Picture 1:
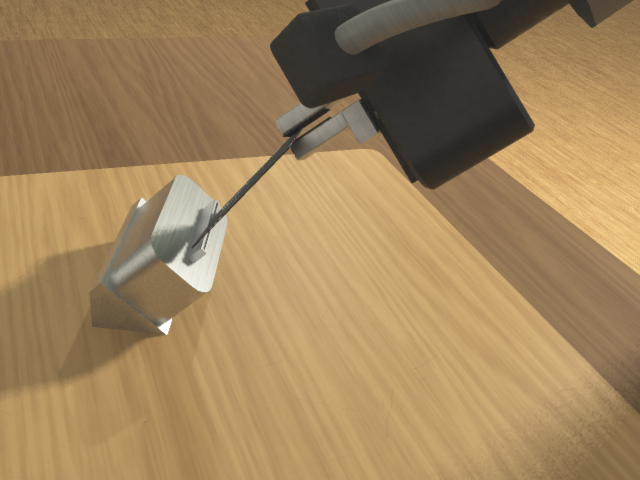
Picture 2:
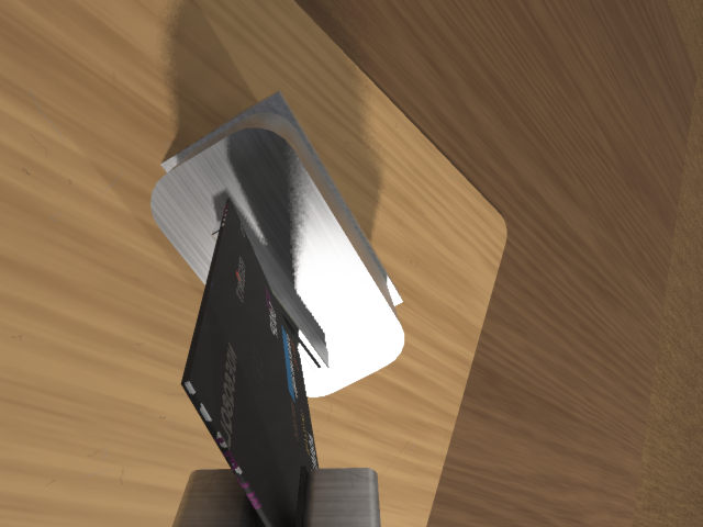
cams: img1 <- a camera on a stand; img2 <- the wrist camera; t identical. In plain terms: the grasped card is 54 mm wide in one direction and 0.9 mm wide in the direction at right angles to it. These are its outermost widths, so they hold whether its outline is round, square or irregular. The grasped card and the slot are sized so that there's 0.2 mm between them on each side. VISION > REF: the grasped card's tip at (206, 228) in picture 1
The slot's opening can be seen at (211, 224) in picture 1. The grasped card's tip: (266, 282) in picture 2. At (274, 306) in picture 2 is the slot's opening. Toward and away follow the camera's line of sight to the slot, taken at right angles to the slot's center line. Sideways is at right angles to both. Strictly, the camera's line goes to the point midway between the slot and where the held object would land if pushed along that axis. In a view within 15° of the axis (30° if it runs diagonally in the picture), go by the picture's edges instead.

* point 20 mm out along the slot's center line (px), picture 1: (234, 206)
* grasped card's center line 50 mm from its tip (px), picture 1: (258, 174)
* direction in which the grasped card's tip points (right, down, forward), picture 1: [-0.67, 0.61, 0.42]
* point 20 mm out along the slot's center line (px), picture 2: (270, 344)
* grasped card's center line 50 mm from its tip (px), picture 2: (271, 380)
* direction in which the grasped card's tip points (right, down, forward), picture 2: [-0.19, -0.35, 0.92]
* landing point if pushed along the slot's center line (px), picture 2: (266, 280)
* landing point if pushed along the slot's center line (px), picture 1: (205, 229)
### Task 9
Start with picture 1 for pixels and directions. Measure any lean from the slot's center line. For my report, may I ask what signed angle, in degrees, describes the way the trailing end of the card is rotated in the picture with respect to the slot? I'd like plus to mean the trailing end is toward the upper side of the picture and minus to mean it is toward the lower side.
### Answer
+7°
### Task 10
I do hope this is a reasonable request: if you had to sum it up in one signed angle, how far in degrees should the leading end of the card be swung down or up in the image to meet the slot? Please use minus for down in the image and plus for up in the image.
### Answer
+7°
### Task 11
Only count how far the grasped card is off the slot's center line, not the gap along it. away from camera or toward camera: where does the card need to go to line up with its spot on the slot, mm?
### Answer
away from camera, 9.2 mm
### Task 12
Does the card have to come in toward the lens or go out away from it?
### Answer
out
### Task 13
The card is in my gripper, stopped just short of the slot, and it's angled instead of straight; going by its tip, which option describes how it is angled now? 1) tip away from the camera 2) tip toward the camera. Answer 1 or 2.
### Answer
1
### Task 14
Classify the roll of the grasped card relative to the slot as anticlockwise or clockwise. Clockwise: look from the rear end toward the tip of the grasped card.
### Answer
clockwise
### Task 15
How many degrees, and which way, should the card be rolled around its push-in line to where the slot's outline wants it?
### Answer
11° counterclockwise.
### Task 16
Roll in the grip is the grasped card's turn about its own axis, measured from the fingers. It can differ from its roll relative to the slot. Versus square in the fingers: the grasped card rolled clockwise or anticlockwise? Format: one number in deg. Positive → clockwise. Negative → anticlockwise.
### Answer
-18
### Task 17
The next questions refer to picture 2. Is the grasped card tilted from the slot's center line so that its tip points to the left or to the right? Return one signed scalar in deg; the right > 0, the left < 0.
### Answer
-5
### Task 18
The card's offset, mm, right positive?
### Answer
-3.6 mm
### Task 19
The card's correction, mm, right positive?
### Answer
3.6 mm
